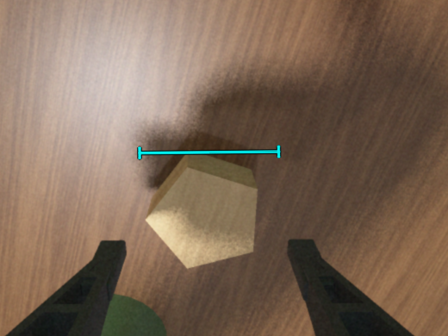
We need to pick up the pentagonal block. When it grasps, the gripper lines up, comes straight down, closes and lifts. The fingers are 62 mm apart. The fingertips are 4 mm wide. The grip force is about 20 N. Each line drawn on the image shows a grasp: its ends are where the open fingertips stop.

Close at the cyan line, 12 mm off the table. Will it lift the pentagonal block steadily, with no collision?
No
